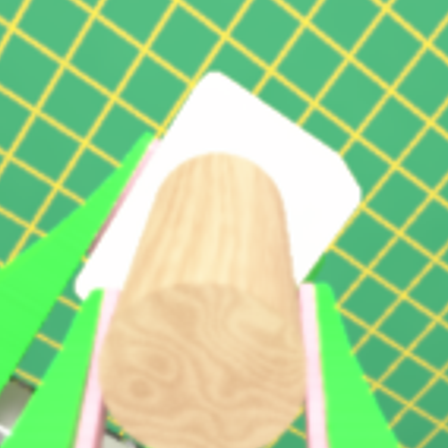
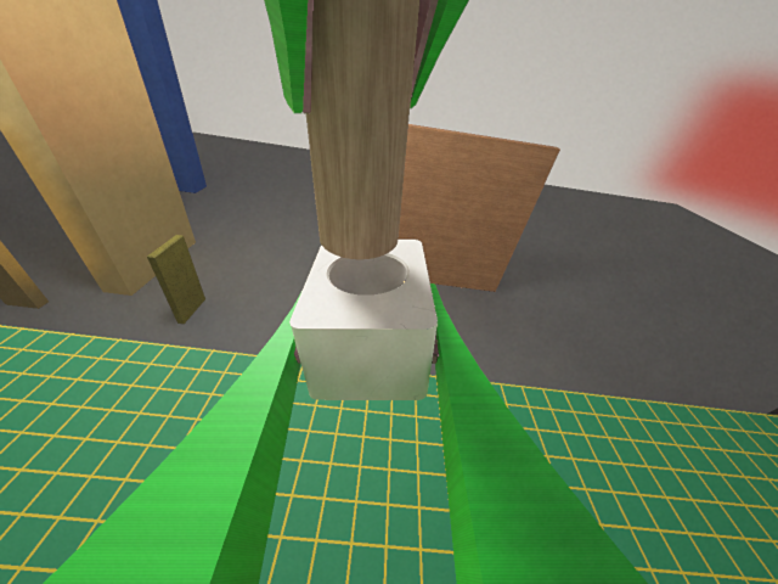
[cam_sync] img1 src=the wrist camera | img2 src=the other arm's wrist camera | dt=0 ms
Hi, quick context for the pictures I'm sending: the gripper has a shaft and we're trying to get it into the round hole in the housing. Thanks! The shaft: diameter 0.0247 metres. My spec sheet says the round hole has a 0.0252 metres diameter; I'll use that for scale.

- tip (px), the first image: x=219, y=217
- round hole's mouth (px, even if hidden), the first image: x=219, y=233
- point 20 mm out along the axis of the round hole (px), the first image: x=214, y=265
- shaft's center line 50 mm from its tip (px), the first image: x=204, y=357
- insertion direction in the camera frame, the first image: [0.00, -0.37, 0.93]
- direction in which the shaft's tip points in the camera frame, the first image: [0.00, -0.45, 0.89]
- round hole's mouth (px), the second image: x=368, y=270
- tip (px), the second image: x=359, y=237
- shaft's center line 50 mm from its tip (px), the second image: x=357, y=21
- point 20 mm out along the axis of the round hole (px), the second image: x=365, y=210
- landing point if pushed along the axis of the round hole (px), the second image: x=361, y=262
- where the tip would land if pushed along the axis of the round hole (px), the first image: x=221, y=205
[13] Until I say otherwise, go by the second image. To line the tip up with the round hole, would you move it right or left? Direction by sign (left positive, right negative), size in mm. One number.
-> -2.2
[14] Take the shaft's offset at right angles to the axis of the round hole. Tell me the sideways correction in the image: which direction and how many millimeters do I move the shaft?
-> Right, 2.2 mm
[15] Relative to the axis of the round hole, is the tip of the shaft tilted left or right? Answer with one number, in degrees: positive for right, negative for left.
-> -3
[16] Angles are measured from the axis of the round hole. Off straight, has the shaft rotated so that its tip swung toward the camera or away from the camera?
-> Away from the camera
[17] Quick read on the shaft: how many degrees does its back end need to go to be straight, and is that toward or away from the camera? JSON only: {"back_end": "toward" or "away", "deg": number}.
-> {"back_end": "away", "deg": 4}
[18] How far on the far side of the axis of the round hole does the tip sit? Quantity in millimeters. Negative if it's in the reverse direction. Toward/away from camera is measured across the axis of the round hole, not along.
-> 5.1
